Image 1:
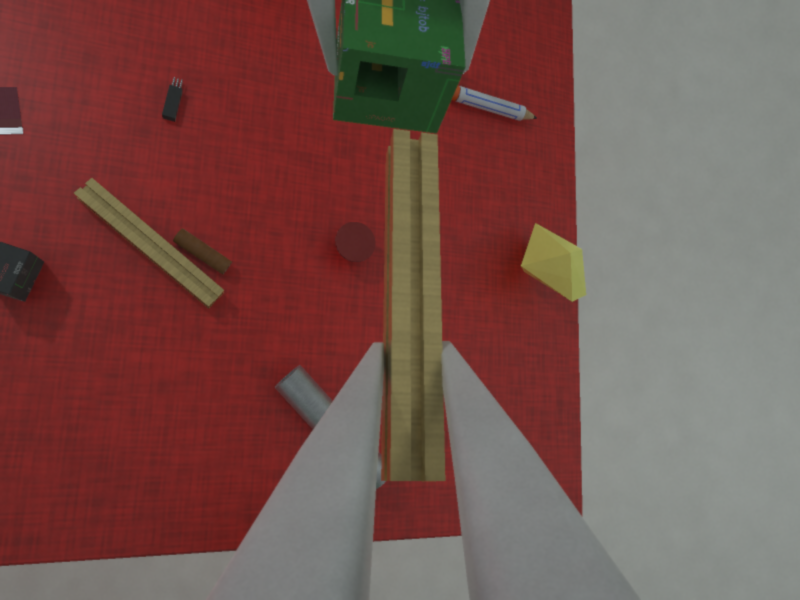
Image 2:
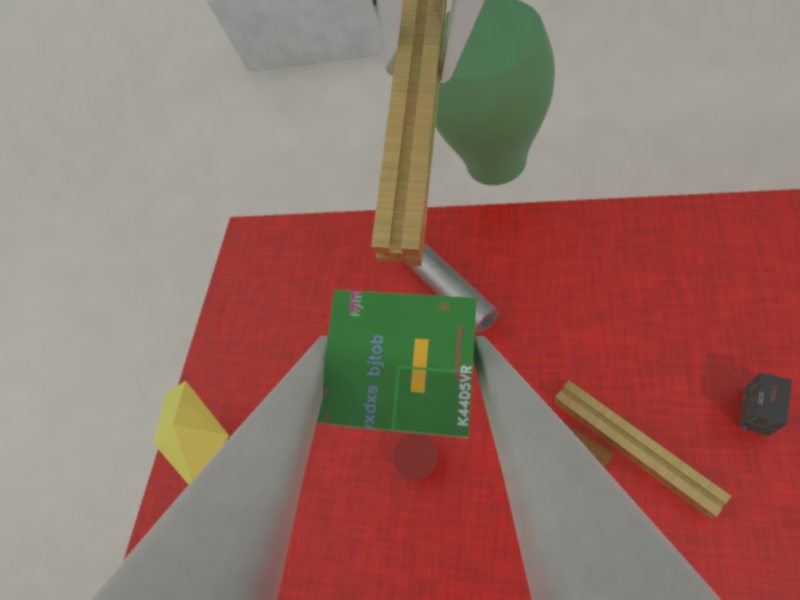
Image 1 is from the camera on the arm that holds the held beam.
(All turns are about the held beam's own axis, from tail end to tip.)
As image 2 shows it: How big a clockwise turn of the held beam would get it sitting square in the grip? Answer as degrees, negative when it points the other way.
13
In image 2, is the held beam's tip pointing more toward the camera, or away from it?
Toward
